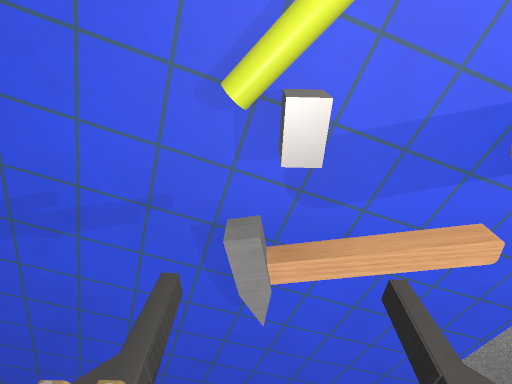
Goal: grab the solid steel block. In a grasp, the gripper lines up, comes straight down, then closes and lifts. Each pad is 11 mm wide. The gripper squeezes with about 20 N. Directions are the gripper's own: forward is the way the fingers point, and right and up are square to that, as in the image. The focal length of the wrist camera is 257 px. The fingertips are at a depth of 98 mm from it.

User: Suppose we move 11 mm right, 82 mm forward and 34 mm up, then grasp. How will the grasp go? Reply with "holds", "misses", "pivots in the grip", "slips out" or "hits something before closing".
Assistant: holds

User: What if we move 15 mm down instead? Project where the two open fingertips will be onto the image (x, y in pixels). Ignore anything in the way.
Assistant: (185, 308) and (374, 314)

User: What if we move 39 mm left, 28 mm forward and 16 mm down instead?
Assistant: (123, 257) and (275, 261)

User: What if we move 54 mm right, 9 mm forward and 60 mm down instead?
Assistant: (300, 348) and (448, 353)

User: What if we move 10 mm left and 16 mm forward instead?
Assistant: (167, 253) and (346, 258)
